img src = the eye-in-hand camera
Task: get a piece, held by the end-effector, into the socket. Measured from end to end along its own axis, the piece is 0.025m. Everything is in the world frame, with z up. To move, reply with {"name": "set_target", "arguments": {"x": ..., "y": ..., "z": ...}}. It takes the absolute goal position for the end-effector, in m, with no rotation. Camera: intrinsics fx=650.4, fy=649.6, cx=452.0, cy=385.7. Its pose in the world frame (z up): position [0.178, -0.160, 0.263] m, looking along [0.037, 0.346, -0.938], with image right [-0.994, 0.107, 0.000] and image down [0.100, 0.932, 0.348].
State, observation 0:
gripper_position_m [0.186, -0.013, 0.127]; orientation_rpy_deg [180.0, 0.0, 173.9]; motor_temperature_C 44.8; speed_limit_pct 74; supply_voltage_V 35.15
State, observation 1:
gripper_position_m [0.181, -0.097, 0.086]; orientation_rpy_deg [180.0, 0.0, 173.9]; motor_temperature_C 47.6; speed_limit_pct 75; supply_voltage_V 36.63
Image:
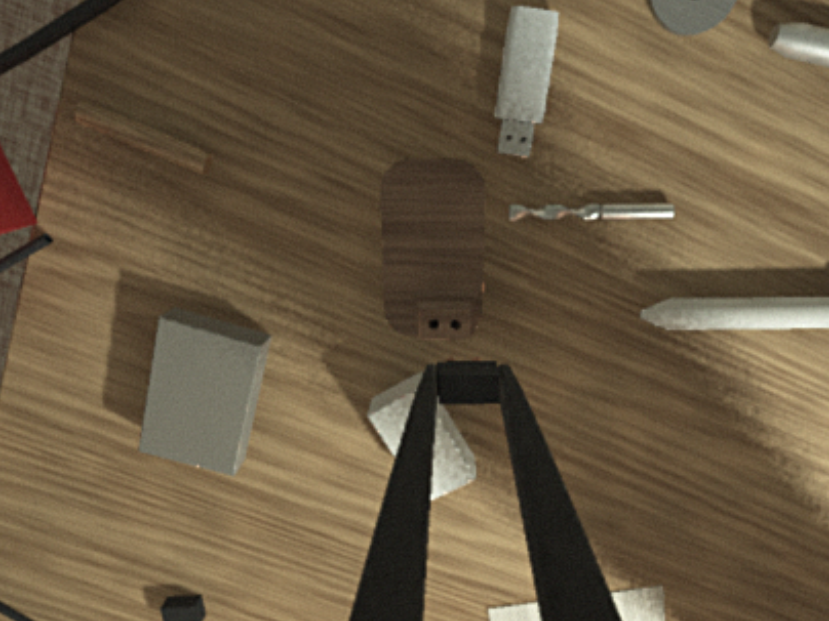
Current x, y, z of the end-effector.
[0.181, -0.097, 0.086]
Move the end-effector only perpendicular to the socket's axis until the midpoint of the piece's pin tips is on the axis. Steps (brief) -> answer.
Now at [0.181, -0.097, 0.086]
Move by [0.006, -0.001, 0.000]
x: 0.181 + 0.006 = 0.187
y: -0.097 - 0.001 = -0.098
z: 0.086 + 0.000 = 0.086
Answer: {"name": "set_target", "arguments": {"x": 0.187, "y": -0.098, "z": 0.086}}
